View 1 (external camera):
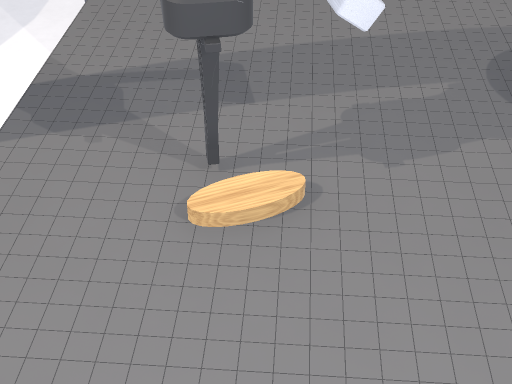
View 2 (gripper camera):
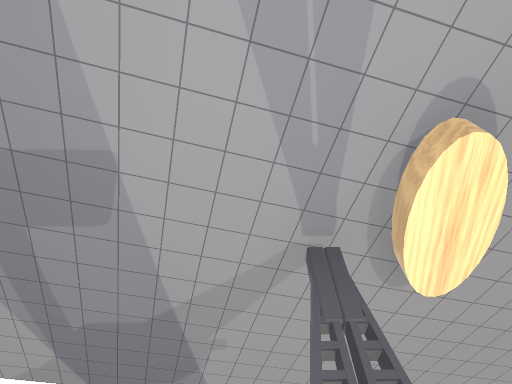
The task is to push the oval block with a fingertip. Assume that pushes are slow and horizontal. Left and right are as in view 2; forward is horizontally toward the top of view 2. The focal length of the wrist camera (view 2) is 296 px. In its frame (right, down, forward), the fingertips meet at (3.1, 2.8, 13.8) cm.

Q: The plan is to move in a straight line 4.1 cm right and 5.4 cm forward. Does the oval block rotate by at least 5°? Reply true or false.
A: true
